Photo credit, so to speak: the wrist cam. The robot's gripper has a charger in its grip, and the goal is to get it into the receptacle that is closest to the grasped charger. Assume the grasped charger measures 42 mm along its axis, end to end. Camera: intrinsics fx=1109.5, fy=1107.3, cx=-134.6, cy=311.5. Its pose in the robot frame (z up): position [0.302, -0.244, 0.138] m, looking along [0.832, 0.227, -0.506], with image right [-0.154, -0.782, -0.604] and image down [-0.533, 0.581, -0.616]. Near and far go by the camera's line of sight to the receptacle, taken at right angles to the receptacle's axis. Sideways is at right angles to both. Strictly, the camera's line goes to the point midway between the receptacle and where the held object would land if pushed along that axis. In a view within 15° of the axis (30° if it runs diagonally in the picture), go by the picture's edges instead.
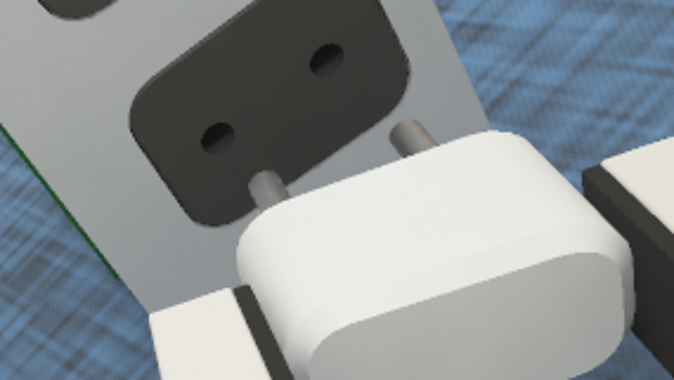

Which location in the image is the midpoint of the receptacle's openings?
[271, 100]

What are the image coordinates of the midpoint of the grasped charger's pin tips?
[332, 157]

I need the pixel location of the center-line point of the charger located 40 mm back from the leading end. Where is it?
[456, 339]

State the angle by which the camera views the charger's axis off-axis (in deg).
36°

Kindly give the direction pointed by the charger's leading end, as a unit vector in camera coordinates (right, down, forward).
[0.00, -0.61, 0.80]

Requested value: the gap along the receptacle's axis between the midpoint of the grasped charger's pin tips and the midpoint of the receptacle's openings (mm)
18.6 mm

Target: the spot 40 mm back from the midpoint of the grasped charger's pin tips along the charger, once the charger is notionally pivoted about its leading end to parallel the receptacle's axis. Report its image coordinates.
[520, 312]

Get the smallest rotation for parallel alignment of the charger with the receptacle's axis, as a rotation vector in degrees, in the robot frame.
[0, -2, 10]

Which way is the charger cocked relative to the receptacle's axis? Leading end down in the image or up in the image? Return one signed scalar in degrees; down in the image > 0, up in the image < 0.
-9

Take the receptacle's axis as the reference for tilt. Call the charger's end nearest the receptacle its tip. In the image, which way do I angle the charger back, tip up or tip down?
Tip down

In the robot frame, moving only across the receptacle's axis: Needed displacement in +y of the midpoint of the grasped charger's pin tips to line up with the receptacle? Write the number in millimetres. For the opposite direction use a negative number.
-0.6

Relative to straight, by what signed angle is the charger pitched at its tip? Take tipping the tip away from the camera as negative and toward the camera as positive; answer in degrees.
-4°

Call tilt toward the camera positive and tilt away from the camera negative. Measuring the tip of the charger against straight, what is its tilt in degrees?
-4°

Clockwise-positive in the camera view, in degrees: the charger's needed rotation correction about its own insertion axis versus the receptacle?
-13°

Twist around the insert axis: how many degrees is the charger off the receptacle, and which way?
13°, clockwise

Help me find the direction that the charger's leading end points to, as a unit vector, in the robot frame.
[0.98, -0.17, -0.03]

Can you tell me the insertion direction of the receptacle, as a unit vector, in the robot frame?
[1.00, 0.00, 0.00]
